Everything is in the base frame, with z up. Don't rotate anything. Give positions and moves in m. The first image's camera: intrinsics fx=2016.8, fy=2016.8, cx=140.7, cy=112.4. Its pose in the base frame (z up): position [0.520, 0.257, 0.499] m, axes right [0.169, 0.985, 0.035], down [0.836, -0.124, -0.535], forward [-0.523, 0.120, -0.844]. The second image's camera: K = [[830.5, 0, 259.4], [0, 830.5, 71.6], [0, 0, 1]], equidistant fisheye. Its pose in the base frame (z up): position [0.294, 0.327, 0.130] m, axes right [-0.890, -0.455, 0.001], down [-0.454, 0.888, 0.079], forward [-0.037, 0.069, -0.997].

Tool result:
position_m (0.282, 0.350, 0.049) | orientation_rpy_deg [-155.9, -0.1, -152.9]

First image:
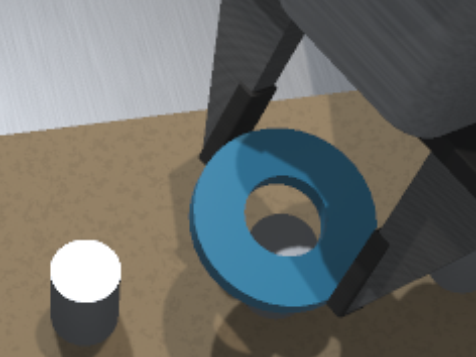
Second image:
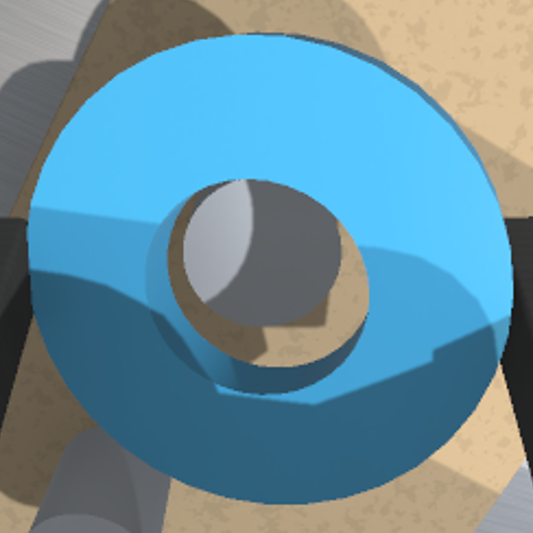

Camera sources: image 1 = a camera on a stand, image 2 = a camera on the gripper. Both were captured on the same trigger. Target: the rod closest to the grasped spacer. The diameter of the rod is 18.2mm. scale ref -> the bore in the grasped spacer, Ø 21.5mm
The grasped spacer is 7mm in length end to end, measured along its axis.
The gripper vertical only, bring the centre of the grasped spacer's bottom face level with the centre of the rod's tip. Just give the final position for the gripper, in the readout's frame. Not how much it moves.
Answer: (0.282, 0.350, 0.037)
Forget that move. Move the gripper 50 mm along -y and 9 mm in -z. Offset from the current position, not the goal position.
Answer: (0.000, -0.050, -0.009)
